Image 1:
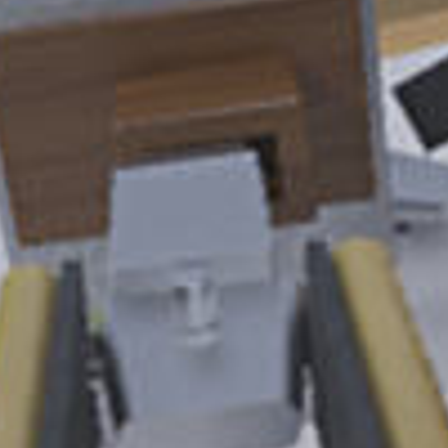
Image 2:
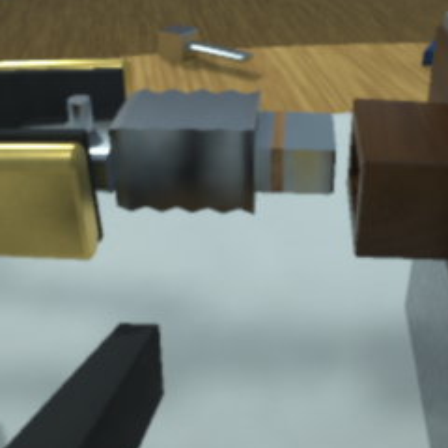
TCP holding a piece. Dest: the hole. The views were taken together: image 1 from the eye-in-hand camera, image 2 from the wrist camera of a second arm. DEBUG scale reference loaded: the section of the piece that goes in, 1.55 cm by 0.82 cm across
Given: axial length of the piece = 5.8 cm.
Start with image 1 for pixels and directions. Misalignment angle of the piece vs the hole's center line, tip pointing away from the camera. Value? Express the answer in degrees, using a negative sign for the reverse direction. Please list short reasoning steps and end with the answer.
If it were straight, the piece would be seen about 24° from end-on
It's seen about 24° from end-on
Its tail end leans 24 - 24 = 0°
Final answer: 0

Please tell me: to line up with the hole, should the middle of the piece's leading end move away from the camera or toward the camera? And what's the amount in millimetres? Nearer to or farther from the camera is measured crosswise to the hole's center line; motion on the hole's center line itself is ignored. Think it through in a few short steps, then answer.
Image 1: tip at (189, 175), hole at (216, 175)
Image 2: tip at (333, 152), hole at (354, 173)
Let g be the gap along the axis, d the offset away from image 1's camera, and s the offset to the right in image 1
s ≈ -3.6 mm
In image 1 it looks -0.5 mm out along the axis: 0.41 g + 0.91 d + 0.02 s = -0.5
In image 2 it looks 3.7 mm out along the axis: 1.0 g + 0.05 d - 0.08 s = 3.7
Solving: g = 3.5 mm, d = -2.1 mm
Final answer: away, 2.1 mm

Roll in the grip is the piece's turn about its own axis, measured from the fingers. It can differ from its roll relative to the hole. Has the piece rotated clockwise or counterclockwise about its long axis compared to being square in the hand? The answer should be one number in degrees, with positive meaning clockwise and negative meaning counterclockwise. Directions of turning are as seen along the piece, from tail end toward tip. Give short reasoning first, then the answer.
Across its tip, its midline runs from (133, 183) to (245, 167)
Square in the fingers, that would run from (133, 180) to (245, 171)
So it's rolled about 4° counterclockwise
Final answer: -4

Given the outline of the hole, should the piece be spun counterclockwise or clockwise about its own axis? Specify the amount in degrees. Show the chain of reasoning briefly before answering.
Across its tip, its midline runs from (133, 183) to (245, 167)
Matched to the hole, that would run from (133, 183) to (245, 167)
So it's rolled about 0°
Final answer: 0 deg
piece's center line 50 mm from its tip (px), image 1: (206, 388)
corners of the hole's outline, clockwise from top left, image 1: (146, 150), (276, 131), (285, 200), (157, 218)
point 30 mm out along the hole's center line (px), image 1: (230, 283)
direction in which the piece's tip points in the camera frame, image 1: [-0.01, -0.41, 0.91]
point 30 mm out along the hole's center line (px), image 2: (178, 167)
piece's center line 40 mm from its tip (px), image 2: (106, 147)
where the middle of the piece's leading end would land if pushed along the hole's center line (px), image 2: (353, 153)
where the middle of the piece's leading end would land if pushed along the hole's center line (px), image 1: (188, 165)

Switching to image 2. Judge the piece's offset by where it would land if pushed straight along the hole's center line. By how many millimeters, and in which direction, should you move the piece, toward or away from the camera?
2.2 mm toward the camera

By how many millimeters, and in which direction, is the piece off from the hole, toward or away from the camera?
2.2 mm away from the camera
